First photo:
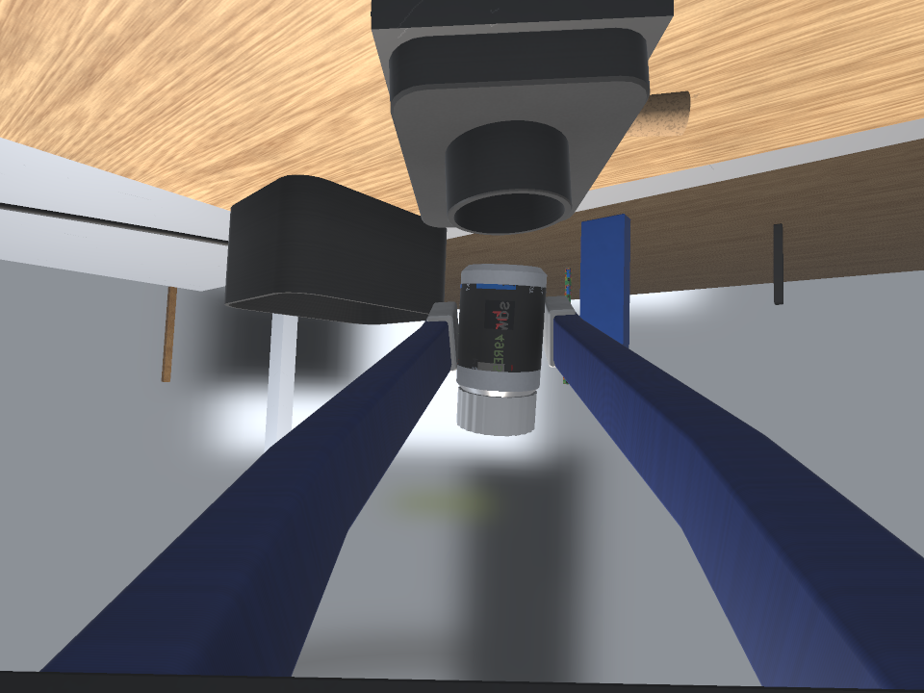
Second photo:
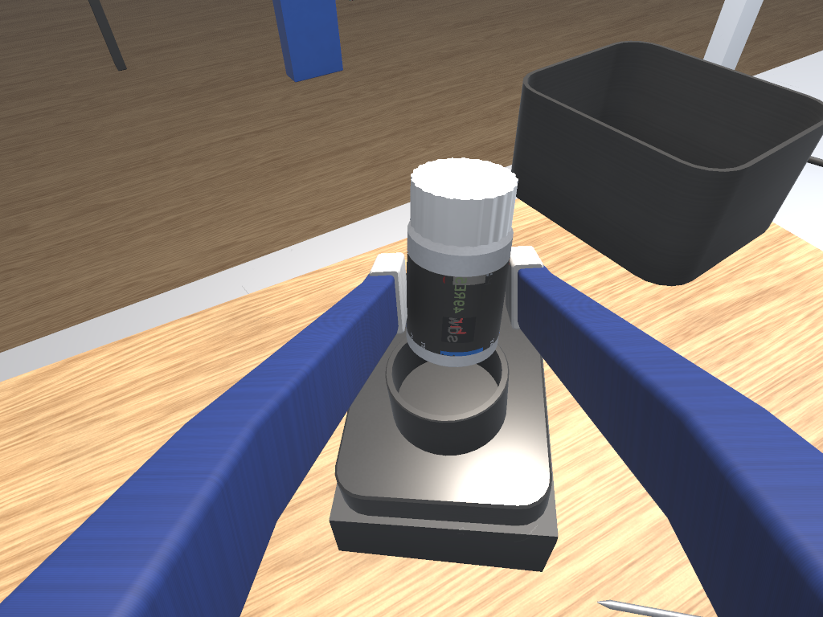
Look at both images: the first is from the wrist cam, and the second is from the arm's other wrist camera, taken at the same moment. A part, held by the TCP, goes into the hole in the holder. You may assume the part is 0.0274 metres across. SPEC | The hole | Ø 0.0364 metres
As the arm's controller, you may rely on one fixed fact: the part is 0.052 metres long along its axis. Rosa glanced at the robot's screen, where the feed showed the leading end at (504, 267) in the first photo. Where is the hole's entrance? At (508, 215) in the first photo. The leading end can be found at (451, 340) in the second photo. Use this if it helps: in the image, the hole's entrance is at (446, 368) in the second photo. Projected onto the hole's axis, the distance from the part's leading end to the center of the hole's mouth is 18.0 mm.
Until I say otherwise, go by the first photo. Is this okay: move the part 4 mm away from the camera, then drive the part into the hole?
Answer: No. Swing the part's tail end 6° right and 9° towards the camera, pivoting on its leading end. Then make that move, and guide it straight in.
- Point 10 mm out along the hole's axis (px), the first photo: (510, 245)
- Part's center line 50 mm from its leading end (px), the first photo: (495, 419)
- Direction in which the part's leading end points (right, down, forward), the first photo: [0.05, -0.99, -0.11]
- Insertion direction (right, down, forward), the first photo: [-0.04, -1.00, 0.06]
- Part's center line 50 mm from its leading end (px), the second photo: (463, 184)
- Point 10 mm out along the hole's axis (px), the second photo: (445, 349)
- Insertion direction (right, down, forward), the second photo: [0.09, 0.70, 0.71]
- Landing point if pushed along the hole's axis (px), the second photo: (453, 376)
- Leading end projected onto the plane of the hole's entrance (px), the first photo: (501, 212)
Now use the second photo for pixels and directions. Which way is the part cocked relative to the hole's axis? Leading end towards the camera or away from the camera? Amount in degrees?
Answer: Towards, 9°
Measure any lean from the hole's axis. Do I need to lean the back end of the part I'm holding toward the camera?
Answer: Yes.
